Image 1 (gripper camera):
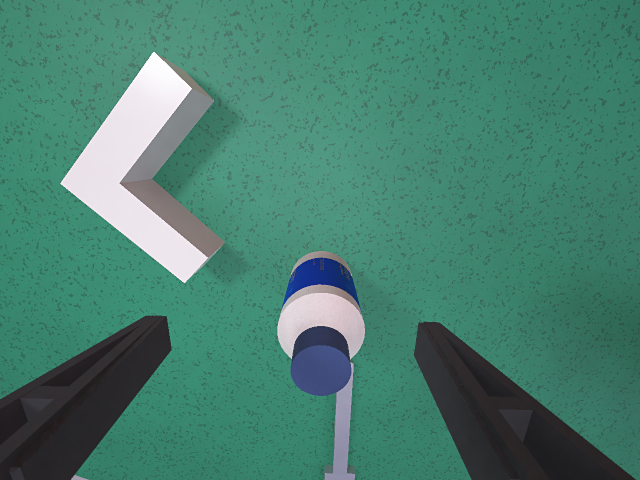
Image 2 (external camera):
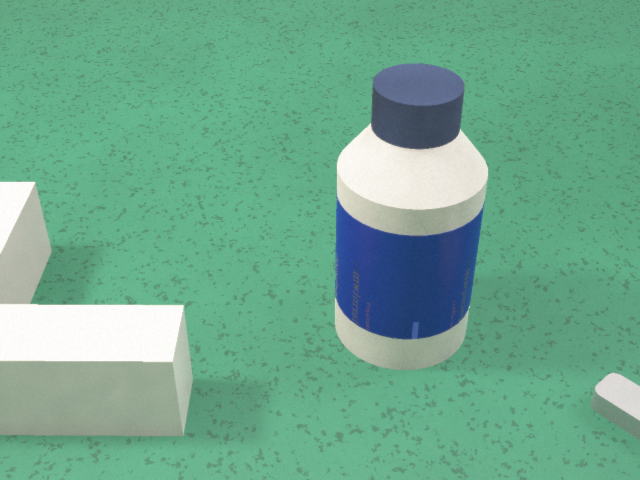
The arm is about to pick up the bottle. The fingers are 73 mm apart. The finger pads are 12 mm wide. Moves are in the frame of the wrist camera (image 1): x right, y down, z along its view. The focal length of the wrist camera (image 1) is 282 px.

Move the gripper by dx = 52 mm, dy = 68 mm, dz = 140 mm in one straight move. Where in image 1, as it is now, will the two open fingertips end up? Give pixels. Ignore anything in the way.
(329, 360) and (421, 362)

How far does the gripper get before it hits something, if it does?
About 82 mm

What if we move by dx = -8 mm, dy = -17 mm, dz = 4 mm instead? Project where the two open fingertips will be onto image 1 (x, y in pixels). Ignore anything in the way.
(153, 272) and (386, 278)

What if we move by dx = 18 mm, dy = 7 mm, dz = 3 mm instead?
(232, 350) and (469, 356)

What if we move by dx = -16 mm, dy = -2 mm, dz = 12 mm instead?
(141, 314) and (356, 319)

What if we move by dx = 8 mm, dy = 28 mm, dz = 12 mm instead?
(213, 404) and (427, 409)
